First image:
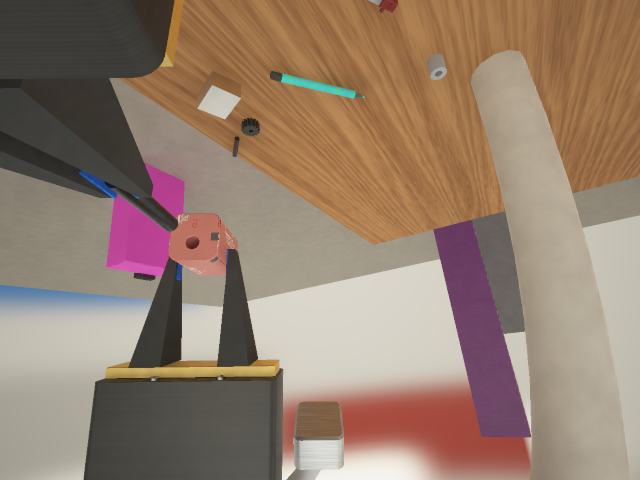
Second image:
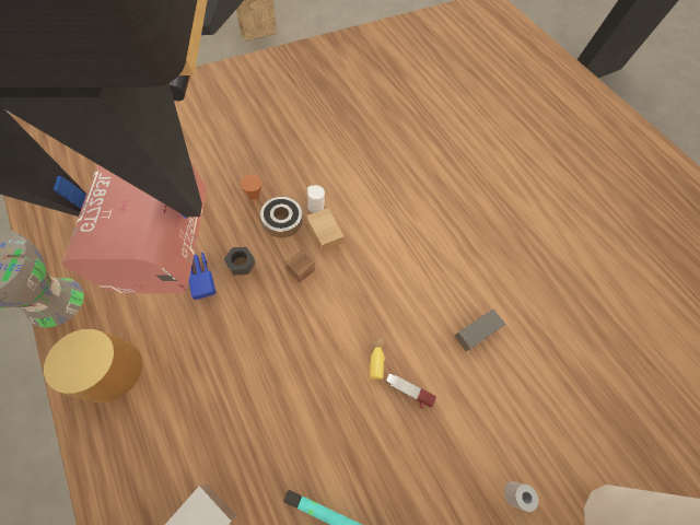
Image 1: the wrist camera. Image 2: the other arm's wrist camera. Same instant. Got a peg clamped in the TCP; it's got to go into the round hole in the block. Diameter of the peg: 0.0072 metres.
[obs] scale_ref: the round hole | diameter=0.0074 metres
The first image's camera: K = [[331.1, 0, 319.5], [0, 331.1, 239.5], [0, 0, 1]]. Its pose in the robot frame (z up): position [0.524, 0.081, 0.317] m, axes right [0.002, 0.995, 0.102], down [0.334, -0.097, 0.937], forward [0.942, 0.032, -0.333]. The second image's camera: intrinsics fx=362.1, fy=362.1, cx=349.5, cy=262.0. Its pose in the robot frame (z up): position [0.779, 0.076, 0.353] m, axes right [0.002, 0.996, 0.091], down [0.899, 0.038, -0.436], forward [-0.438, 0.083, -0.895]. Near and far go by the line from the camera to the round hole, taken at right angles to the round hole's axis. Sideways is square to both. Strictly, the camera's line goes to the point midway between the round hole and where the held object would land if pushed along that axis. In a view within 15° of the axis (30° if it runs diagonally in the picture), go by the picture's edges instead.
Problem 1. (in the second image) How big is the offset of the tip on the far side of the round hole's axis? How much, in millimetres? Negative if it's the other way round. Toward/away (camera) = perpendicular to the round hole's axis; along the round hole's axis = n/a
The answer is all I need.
-3

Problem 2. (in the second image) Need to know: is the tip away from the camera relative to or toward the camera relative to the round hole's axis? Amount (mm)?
3 mm toward

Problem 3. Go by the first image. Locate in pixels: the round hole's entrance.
(192,242)

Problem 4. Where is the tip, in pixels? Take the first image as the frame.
(170,224)

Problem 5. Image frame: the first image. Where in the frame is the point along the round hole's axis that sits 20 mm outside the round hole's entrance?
(177,230)

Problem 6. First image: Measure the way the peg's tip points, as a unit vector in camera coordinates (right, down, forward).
[0.00, 0.31, 0.95]

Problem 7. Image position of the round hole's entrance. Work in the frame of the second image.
(151,165)

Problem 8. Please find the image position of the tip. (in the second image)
(174,93)

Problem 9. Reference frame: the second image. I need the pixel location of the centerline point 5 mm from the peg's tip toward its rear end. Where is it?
(177,83)

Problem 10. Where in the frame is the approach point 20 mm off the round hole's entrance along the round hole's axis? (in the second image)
(163,121)

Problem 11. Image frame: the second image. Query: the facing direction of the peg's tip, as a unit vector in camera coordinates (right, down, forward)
[0.00, 0.91, -0.42]

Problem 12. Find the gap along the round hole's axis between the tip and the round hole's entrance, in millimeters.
32

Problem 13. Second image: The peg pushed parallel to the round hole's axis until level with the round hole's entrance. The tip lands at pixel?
(155,162)

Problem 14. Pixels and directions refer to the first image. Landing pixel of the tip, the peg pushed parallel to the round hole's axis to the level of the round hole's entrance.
(196,245)

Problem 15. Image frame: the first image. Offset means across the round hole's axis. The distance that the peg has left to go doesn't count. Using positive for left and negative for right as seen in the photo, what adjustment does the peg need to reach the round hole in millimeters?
+2 mm

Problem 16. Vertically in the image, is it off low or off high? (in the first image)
Low

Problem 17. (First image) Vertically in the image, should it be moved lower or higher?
Higher
